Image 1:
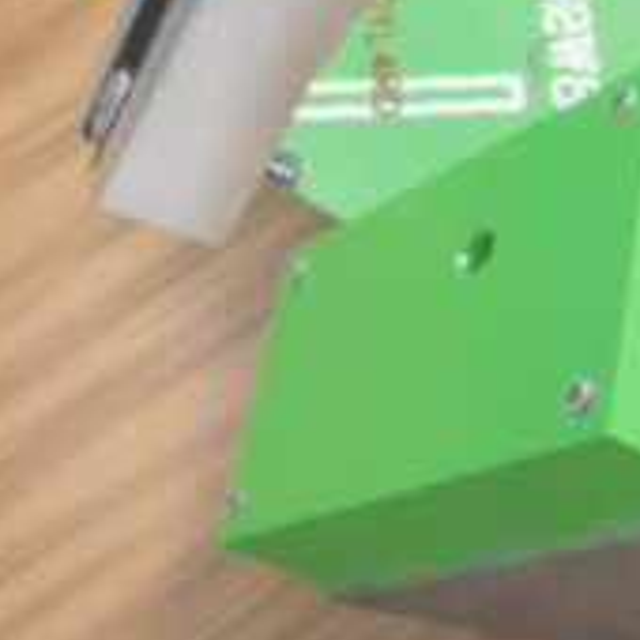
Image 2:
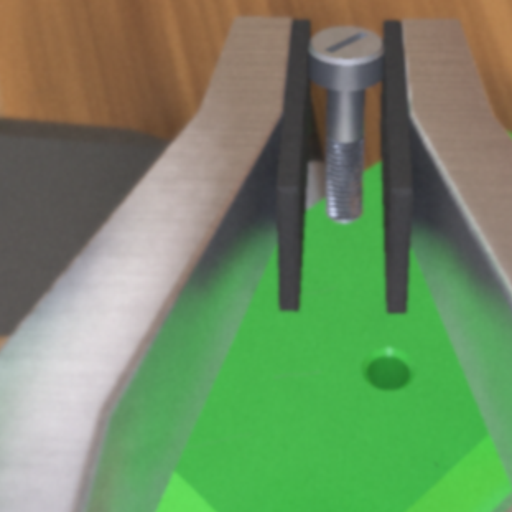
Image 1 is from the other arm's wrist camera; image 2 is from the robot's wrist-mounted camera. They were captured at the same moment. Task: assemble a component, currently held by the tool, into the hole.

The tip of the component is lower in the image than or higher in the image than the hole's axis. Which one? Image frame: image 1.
lower

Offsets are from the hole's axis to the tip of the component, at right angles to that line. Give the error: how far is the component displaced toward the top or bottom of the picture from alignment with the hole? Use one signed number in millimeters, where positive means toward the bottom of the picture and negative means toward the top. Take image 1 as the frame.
+2 mm

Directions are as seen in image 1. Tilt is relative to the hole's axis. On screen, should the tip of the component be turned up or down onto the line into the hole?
down

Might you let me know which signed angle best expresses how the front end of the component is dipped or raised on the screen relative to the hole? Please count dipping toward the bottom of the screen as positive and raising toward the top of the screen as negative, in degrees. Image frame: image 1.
-6°

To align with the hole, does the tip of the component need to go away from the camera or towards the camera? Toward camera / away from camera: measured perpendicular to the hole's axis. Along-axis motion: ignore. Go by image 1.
away

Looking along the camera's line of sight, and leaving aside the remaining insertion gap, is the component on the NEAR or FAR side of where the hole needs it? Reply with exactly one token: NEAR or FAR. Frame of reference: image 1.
NEAR

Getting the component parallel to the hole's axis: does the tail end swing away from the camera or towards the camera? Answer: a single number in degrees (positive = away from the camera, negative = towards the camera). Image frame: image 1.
-2

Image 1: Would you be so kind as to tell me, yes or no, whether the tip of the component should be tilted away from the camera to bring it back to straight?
Yes
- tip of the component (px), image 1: (295, 175)
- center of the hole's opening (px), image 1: (475, 252)
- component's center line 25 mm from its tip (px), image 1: (109, 106)
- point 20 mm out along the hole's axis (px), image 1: (355, 191)
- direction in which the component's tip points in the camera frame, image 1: [0.86, 0.32, 0.39]
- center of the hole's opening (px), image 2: (388, 369)
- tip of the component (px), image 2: (344, 212)
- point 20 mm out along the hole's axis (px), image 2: (393, 272)
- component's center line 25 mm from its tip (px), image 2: (346, 45)
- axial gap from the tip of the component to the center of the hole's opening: 31 mm
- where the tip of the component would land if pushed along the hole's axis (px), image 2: (342, 369)
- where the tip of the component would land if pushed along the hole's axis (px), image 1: (491, 274)
